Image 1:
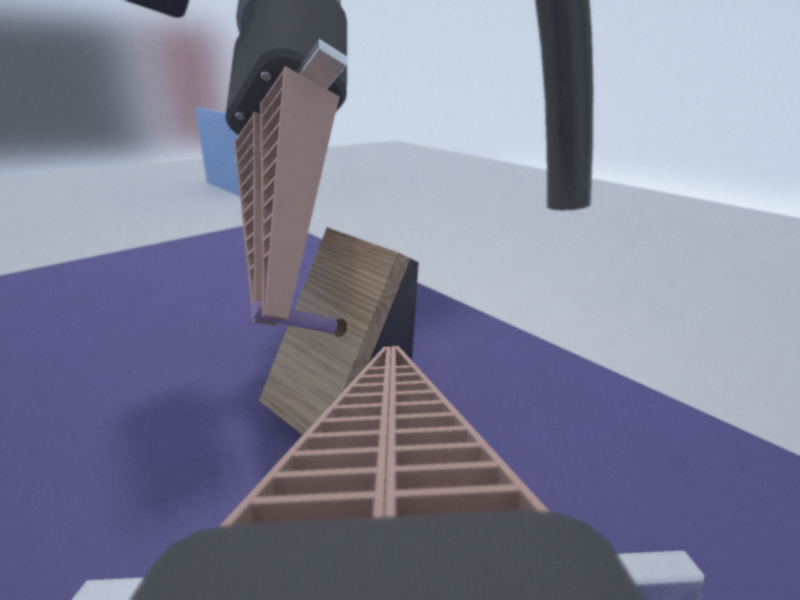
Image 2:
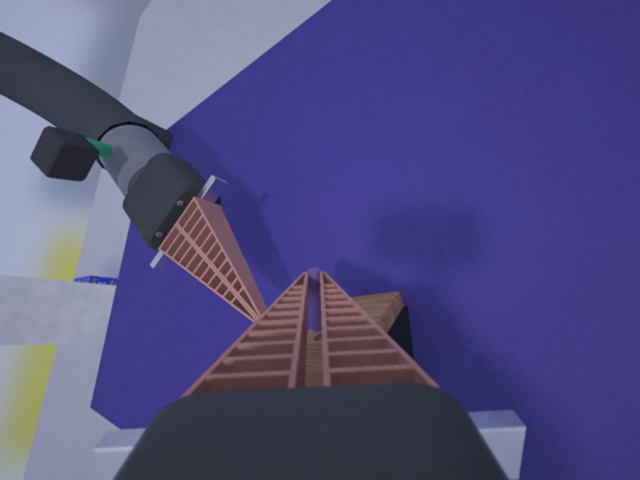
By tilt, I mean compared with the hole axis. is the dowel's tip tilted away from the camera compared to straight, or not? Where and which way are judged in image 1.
no
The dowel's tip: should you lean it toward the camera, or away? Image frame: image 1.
away
